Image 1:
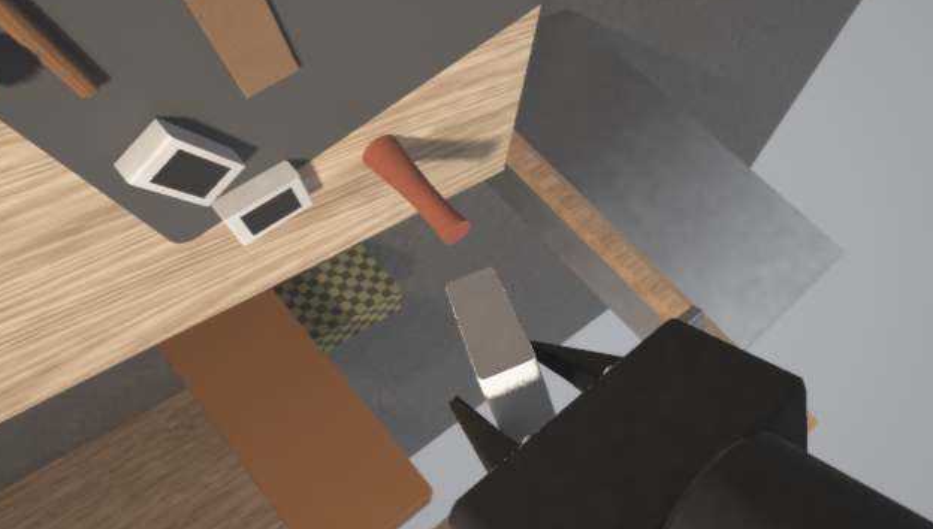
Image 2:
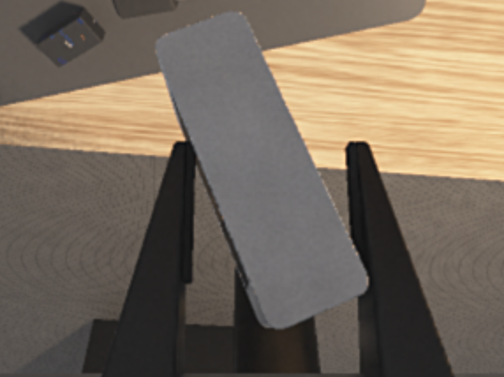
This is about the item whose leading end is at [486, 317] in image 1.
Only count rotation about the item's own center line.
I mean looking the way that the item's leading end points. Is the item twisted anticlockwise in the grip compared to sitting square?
Yes
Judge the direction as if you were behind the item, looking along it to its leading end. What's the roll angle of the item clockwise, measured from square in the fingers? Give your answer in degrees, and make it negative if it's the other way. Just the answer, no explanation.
-23
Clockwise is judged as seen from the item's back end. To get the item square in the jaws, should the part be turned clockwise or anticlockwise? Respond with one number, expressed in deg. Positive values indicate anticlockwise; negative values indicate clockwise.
-23
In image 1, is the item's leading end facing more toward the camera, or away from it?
Toward
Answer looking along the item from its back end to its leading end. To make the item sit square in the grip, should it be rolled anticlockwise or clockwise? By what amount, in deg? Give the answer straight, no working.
23° clockwise
